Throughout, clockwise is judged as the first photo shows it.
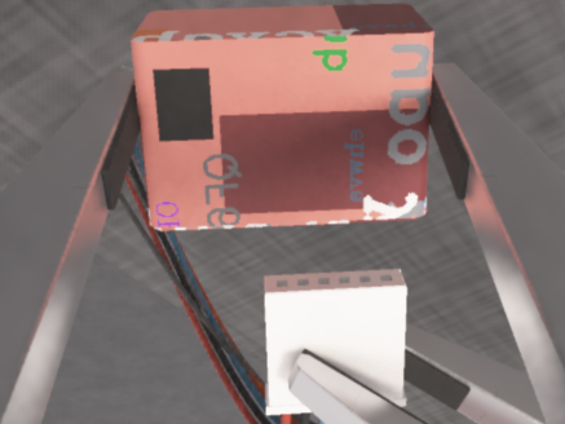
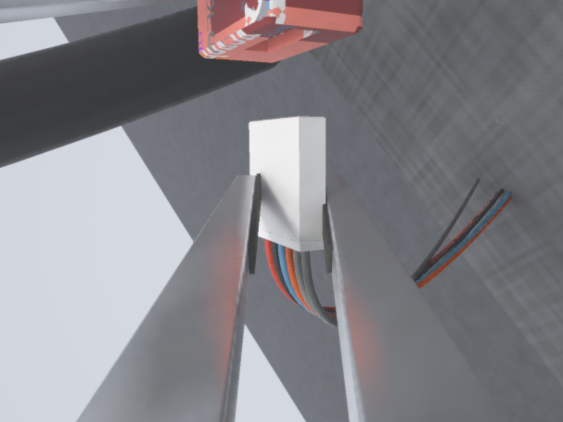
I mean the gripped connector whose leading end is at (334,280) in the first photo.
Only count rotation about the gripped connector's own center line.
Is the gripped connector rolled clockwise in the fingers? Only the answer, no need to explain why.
No
